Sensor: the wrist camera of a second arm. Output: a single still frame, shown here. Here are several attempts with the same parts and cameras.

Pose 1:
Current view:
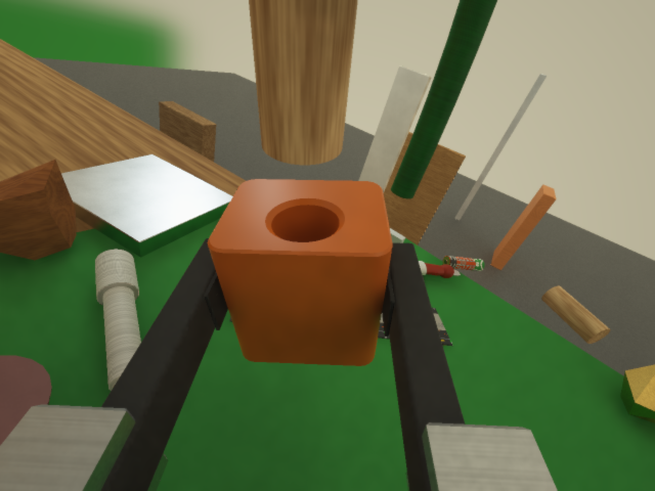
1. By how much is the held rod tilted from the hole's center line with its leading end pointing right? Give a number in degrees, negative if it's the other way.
-4
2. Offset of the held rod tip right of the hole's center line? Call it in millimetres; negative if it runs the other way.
1
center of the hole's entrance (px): [305, 218]
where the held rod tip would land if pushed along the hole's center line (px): [306, 221]

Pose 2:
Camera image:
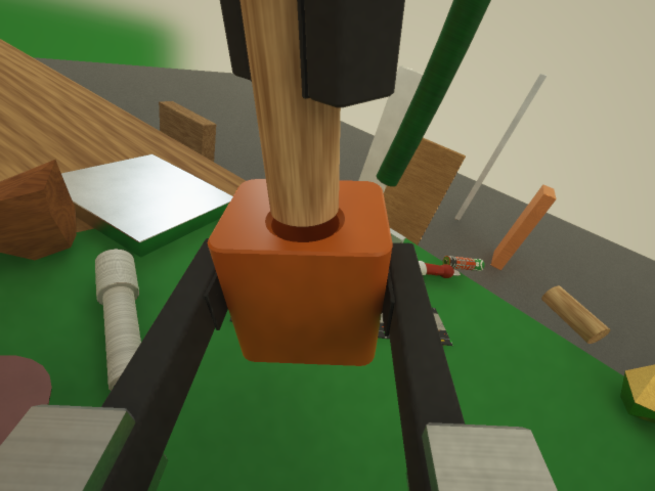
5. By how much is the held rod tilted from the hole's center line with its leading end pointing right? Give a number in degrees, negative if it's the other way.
0
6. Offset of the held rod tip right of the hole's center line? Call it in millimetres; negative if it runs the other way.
0
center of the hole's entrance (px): [305, 218]
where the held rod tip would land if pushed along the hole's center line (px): [305, 218]

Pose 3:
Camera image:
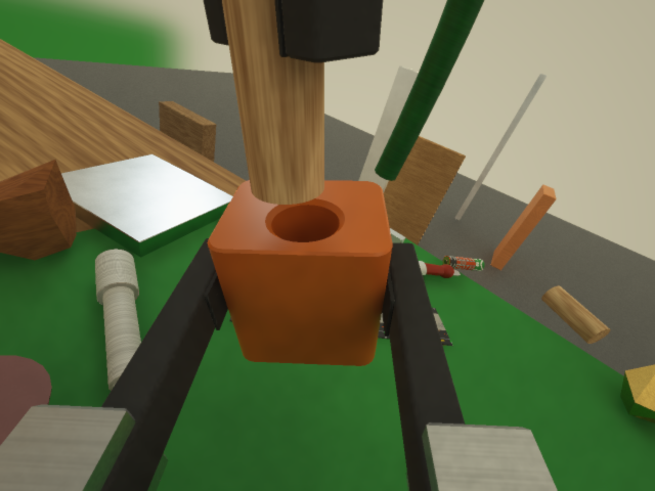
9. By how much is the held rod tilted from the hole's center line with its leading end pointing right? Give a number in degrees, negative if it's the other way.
-1
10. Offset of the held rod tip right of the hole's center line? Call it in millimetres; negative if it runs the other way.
-5
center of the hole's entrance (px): [305, 218]
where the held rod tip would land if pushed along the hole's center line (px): [291, 220]

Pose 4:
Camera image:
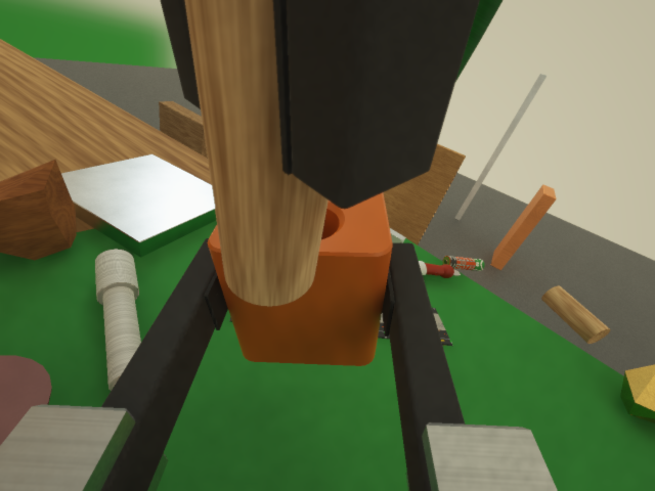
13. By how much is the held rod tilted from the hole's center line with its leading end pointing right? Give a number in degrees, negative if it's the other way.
-8
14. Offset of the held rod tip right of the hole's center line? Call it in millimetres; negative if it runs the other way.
-12
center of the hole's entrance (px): [305, 218]
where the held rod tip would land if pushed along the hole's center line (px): [273, 281]

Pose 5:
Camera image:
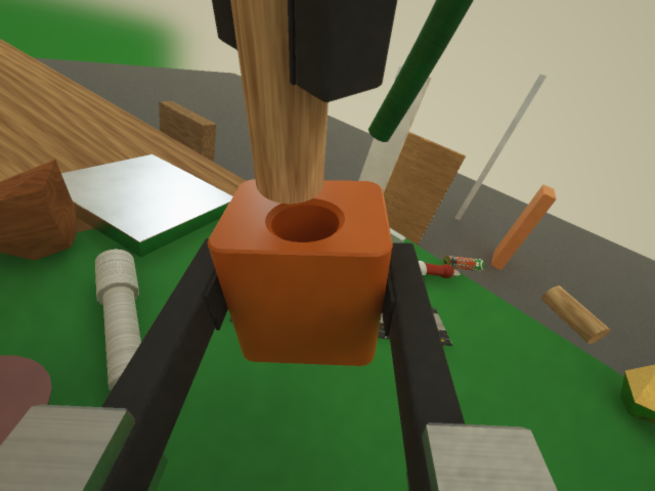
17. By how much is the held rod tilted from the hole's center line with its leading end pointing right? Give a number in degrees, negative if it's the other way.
-3
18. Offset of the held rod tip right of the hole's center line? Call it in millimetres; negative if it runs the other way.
-5
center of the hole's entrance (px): [305, 218]
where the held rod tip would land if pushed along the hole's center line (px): [292, 207]

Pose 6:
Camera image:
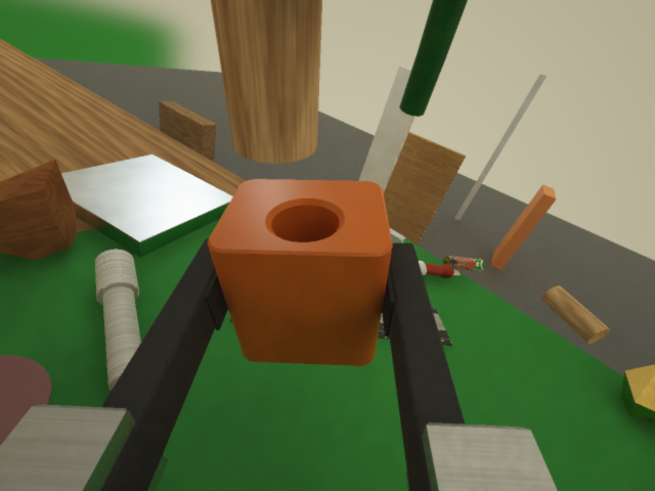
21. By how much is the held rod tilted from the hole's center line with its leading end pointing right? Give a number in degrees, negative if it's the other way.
-3
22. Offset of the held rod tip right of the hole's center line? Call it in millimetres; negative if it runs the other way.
-7
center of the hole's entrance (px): [305, 218]
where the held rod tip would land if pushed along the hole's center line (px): [285, 226]

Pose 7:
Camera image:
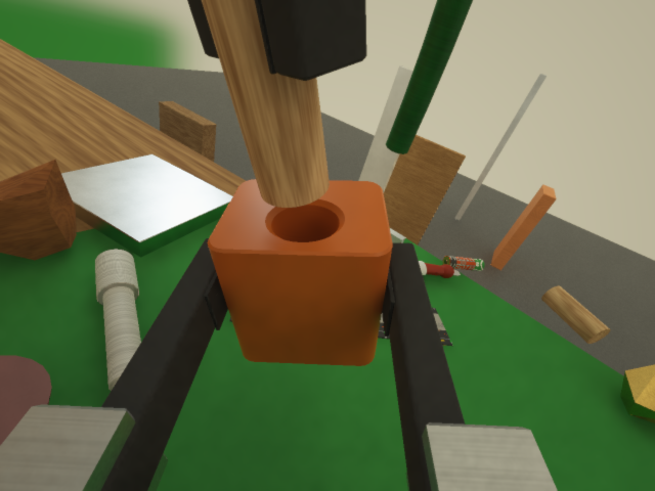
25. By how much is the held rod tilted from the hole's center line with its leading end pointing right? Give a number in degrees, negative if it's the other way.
6
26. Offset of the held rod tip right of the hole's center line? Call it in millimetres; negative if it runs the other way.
-3
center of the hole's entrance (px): [305, 218]
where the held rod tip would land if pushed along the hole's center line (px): [297, 213]
